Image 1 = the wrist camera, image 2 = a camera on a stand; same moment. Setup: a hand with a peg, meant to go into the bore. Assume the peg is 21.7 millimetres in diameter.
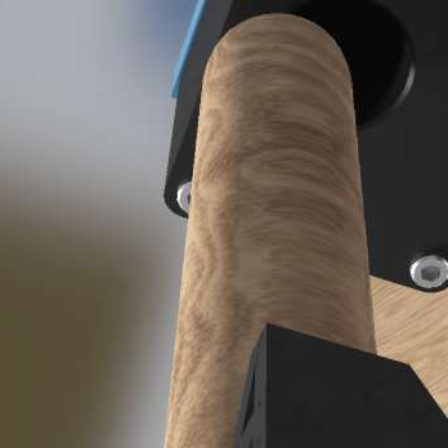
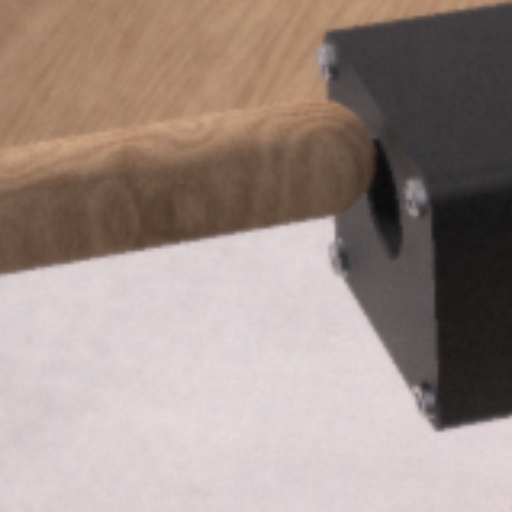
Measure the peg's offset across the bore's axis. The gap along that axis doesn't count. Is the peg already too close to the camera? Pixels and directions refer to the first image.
Yes
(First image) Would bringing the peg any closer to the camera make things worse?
Yes
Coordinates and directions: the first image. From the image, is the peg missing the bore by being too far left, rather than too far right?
Yes
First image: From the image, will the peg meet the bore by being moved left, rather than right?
No
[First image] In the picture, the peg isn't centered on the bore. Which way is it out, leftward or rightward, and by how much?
Leftward, 9.4 mm
